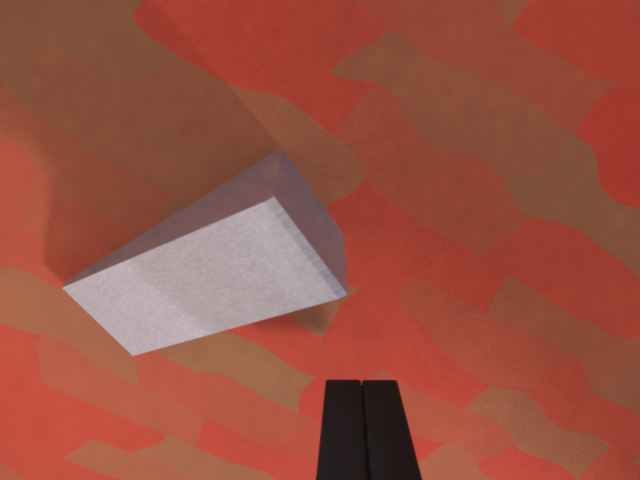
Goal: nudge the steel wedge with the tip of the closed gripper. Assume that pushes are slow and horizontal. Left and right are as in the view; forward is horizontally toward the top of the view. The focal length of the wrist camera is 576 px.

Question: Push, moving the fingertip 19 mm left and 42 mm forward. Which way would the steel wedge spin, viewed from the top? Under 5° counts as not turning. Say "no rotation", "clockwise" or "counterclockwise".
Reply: counterclockwise

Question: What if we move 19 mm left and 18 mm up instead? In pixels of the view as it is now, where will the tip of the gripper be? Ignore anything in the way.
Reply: [277, 461]

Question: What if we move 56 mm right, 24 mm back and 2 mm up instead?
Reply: [567, 473]
